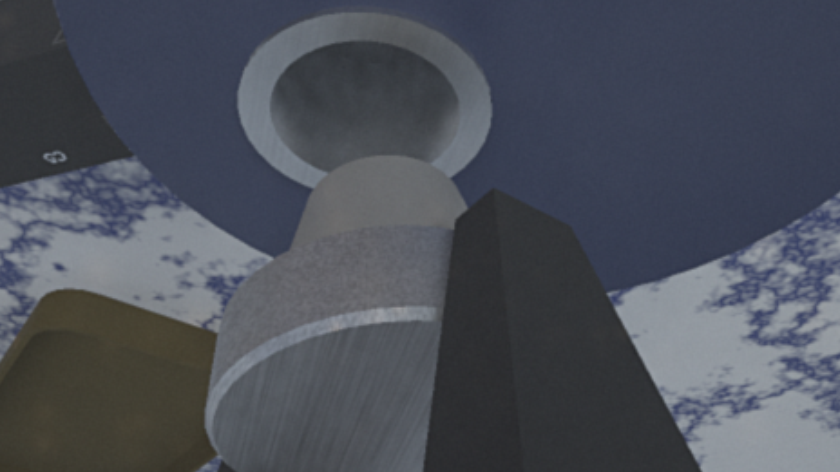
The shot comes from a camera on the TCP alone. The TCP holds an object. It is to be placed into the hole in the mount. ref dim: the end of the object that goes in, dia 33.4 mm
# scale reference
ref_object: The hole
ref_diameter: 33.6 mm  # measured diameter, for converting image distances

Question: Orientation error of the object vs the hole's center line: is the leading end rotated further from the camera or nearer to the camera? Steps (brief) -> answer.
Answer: If it were straight, the object would be seen about 51° from end-on
It's seen about 46° from end-on
Its back end leans 51 - 46 = 5° nearer to the camera, so its leading end points further from the camera
Final answer: further
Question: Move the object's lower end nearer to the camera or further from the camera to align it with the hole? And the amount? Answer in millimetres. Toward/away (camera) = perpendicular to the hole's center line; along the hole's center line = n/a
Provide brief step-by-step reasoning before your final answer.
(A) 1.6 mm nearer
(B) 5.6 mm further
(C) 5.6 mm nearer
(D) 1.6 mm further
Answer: Leading end at x=384, y=214, hole at x=365, y=116
Gap along the axis ≈ 17.2 mm
Pushed straight in, it lands at x=388, y=140
Its miss has a component of 22.2 px further from the camera
Scale that way ≈ 3.98 px/mm
Offset = 22.2 / 3.98 = 5.6 mm
Final answer: C
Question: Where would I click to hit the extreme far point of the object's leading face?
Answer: x=381, y=265
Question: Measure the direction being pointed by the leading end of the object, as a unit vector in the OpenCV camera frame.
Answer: [-0.08, -0.62, 0.78]
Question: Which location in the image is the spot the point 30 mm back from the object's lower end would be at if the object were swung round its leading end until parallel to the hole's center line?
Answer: x=376, y=389
